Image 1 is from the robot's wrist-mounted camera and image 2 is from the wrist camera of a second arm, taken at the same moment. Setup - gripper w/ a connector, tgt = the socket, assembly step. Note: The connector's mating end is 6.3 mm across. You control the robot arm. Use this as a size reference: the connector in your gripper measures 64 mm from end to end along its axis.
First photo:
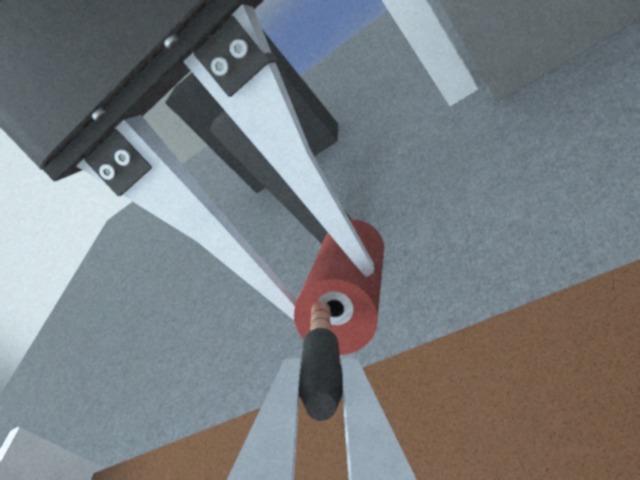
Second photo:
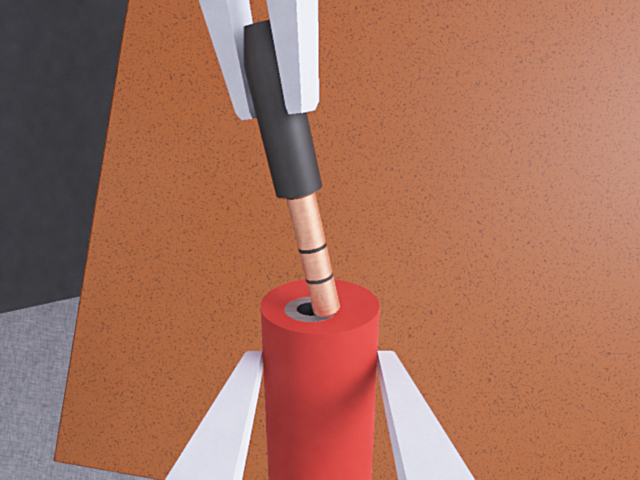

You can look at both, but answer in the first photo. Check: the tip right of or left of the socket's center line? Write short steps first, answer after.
Tip at (320, 309), socket at (334, 308)
Gap along the axis ≈ 0.6 mm
Pushed straight in, it lands at (320, 308)
Its miss has a component of 13.1 px left
Scale that way ≈ 2.93 px/mm
Offset = 13.1 / 2.93 = 4.5 mm
Answer: Left
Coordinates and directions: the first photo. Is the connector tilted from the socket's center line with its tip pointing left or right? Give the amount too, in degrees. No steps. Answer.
Left, 6 deg
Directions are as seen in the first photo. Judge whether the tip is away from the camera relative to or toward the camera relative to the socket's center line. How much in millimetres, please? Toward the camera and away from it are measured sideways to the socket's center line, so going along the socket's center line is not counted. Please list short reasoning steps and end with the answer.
The first photo: tip at (320, 309), socket at (334, 308)
The second photo: tip at (327, 312), socket at (310, 308)
Let g be the gap along the axis, d the offset away from the first photo's camera, and s the offset to the right in the first photo
s ≈ -4.5 mm
In the first photo it looks 1.6 mm out along the axis: 0.47 g + 0.88 d + 0.02 s = 1.6
In the second photo it looks -0.8 mm out along the axis: 0.88 g + 0.27 d + 0.38 s = -0.8
Solving: g = 0.5 mm, d = 1.6 mm
Answer: Away, 1.6 mm
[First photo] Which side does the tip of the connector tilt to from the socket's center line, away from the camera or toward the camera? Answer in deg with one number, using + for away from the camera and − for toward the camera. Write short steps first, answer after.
If it were straight, the connector would be seen about 28° from end-on
It's seen about 19° from end-on
Its rear end leans 28 - 19 = 9° toward the camera, so its tip points away from the camera
Answer: 9
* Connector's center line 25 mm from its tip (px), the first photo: (320, 337)
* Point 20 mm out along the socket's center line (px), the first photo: (326, 338)
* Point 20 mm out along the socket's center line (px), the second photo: (310, 230)
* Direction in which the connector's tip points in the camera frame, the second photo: [0.21, 0.91, 0.35]
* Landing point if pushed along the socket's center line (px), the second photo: (327, 314)
